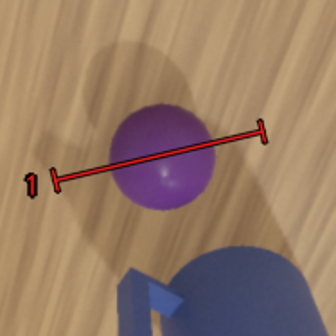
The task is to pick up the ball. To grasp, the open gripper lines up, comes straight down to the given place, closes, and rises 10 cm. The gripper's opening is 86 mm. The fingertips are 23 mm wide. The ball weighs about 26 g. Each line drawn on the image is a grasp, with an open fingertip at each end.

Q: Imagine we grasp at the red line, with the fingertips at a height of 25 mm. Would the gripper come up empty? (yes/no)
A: no
